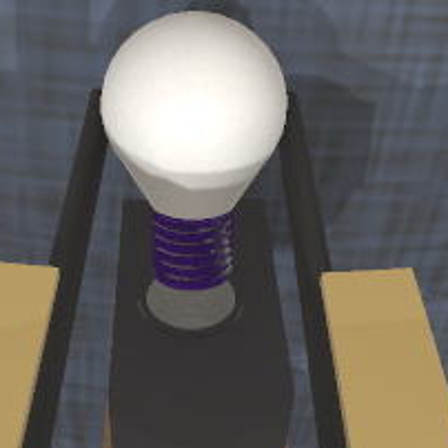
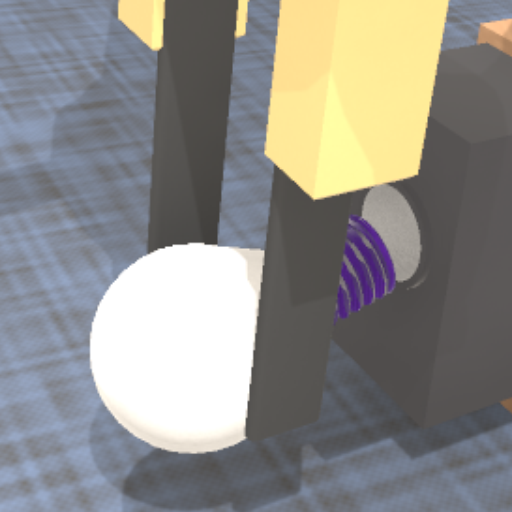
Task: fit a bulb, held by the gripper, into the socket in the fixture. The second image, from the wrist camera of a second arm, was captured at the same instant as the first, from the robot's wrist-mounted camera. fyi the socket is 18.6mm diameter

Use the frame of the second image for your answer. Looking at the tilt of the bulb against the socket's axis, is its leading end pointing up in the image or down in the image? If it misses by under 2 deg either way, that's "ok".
Up
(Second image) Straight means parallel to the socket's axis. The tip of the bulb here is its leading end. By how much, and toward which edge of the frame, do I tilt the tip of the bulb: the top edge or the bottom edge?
12° toward the bottom edge
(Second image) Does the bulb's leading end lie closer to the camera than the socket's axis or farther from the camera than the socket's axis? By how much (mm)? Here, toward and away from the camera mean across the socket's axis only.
2.3 mm farther
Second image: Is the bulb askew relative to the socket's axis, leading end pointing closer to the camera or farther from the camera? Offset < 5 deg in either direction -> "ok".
Closer
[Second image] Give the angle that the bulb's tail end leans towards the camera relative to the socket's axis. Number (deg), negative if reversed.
-10
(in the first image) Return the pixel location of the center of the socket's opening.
[191, 297]
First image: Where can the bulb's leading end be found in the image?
[191, 273]
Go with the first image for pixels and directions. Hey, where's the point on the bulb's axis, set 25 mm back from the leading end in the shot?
[193, 166]
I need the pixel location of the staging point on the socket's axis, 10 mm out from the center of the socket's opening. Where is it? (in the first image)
[192, 264]
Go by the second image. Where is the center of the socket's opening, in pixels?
[390, 232]
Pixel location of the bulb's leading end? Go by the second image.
[371, 253]
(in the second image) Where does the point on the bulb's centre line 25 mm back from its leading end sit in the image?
[258, 313]
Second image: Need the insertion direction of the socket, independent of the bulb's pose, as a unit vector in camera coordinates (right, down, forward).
[0.85, -0.19, 0.48]
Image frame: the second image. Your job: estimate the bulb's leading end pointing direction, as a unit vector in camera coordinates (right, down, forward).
[0.85, -0.41, 0.34]
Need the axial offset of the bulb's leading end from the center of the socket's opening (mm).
3.7
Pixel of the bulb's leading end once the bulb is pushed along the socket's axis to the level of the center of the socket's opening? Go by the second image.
[387, 248]
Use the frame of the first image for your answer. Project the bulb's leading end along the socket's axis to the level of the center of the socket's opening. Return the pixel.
[191, 285]
